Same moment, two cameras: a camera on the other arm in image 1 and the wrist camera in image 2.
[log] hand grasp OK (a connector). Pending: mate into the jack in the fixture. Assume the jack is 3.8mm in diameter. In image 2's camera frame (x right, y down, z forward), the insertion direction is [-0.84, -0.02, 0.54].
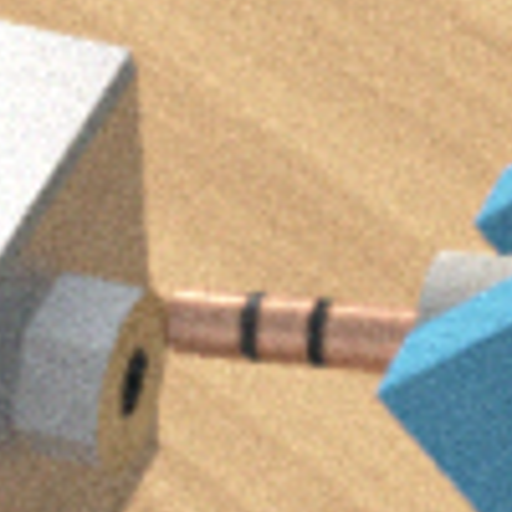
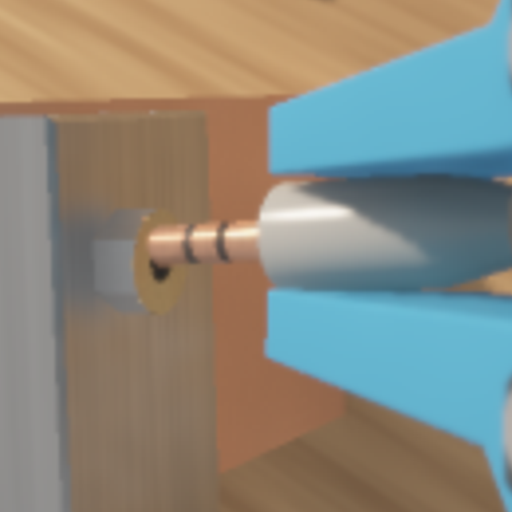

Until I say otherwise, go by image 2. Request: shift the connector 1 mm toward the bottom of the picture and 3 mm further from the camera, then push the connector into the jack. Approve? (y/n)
No. Tilt the connector's rear end 4 degrees toward the bottom of the picture and 7 degrees further from the camera, pivoting on its tip. Then make that move, and push it straight in.
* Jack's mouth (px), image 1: [132, 382]
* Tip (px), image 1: [170, 319]
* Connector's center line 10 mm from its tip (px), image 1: [359, 336]
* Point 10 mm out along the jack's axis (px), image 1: [317, 425]
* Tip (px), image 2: [156, 246]
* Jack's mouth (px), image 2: [160, 262]
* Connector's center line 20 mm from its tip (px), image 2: [351, 235]
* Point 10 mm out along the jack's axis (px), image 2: [257, 264]
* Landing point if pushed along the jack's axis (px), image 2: [141, 246]
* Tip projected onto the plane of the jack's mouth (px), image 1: [142, 313]
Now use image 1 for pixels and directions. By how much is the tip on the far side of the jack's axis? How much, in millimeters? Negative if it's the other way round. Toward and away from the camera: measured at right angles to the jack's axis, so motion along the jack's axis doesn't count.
-1
